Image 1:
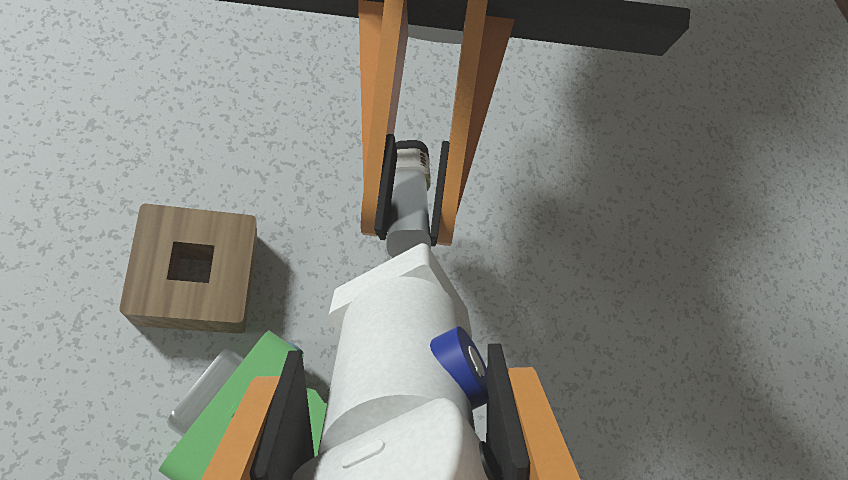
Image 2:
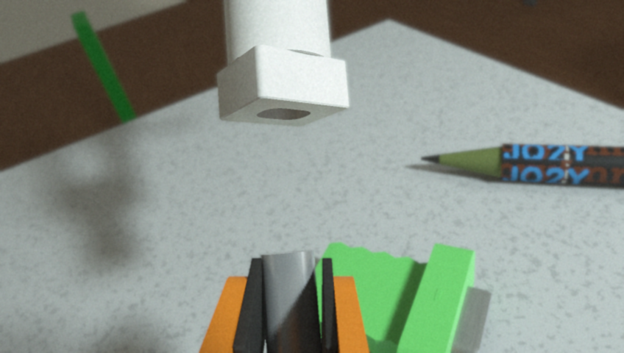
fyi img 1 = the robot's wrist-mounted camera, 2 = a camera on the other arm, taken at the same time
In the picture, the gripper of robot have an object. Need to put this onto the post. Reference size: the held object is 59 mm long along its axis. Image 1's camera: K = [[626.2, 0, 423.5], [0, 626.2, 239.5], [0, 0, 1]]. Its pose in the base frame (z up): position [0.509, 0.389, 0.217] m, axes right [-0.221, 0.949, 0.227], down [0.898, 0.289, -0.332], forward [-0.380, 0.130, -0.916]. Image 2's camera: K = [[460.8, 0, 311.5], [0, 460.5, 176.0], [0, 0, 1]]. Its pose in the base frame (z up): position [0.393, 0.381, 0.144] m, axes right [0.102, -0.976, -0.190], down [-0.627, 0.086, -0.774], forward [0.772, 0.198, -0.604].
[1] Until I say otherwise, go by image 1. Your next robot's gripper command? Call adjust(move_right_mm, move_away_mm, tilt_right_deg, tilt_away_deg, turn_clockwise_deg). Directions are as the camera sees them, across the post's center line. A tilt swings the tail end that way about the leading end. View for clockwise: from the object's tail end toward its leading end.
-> adjust(1.4, -0.2, 0, 0, 28)

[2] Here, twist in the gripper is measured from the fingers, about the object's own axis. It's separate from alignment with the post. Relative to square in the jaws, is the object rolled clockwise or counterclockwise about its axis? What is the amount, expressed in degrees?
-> 28° counterclockwise
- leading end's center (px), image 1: [401, 301]
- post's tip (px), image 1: [408, 244]
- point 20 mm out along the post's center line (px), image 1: [408, 282]
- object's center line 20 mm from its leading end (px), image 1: [400, 358]
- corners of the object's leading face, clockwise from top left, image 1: [331, 290], [425, 240], [470, 312], [379, 358]
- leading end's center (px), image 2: [283, 114]
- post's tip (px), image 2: [287, 252]
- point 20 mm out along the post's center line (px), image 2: [279, 152]
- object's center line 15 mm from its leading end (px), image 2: [278, 43]
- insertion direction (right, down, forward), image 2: [0.08, 0.99, -0.11]
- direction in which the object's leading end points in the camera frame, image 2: [0.08, 0.99, -0.11]
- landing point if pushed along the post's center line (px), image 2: [294, 251]
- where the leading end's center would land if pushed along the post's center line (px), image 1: [402, 245]

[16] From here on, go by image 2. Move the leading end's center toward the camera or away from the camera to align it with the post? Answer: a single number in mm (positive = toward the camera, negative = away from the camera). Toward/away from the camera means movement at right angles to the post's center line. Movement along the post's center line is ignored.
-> 0.2

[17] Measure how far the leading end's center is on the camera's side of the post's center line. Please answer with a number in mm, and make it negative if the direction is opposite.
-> -0.2
